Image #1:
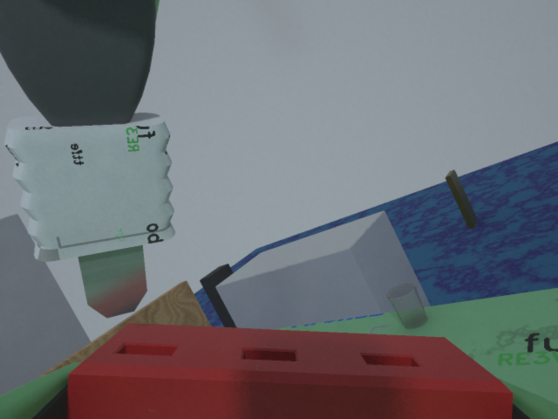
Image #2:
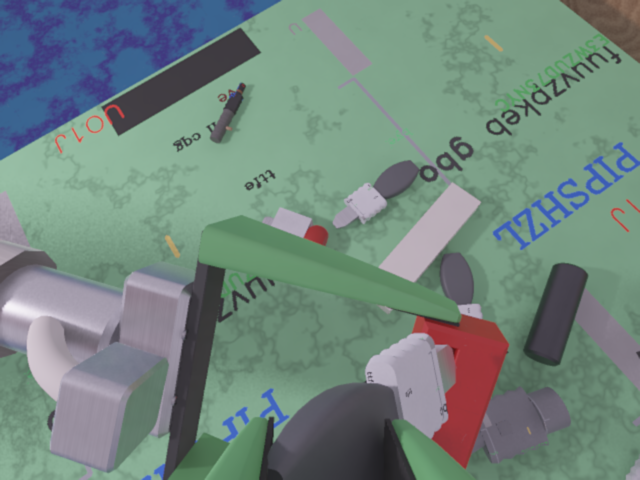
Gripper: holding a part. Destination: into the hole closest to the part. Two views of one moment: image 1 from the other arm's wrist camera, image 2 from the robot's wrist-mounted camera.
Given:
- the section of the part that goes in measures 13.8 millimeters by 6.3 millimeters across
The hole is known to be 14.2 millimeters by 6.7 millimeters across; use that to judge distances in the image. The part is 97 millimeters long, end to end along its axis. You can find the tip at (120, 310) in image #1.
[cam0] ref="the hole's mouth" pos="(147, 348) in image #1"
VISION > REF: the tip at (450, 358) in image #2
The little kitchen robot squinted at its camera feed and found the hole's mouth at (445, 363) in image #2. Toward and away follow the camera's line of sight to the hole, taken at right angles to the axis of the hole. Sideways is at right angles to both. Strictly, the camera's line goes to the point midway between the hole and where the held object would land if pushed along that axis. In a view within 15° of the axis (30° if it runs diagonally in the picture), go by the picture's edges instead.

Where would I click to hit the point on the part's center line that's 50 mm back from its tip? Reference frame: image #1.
(92, 123)
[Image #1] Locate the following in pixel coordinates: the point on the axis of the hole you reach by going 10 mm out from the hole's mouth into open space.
(148, 311)
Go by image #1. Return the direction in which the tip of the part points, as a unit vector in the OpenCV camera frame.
[-0.09, 0.88, 0.47]
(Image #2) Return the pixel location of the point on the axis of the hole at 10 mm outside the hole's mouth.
(448, 375)
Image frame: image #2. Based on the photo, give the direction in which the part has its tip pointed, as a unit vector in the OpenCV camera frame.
[0.59, -0.07, 0.80]
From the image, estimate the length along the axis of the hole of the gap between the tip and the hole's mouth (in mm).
10.3 mm
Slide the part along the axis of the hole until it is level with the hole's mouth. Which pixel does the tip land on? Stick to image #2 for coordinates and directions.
(446, 346)
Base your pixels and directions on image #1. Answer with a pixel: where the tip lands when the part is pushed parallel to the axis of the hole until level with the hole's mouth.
(118, 349)
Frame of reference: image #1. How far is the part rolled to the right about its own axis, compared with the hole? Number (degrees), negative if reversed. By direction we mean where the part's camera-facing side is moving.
28
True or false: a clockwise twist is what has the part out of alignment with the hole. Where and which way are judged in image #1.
False
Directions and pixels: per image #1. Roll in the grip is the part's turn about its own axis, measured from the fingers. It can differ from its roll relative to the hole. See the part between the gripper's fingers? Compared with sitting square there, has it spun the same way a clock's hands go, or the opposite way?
It has spun the opposite way to a clock's hands, by 16°.
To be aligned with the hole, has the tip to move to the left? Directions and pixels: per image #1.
no
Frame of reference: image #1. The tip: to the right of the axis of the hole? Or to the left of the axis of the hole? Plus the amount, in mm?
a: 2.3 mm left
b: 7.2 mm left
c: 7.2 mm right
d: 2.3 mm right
b
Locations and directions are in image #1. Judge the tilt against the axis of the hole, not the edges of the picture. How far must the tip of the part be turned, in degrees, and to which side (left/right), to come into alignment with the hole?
7 degrees, left
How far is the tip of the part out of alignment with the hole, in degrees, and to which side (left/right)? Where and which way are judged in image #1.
7 degrees, right
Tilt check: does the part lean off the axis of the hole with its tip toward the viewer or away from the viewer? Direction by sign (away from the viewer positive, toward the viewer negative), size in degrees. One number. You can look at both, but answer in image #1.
27
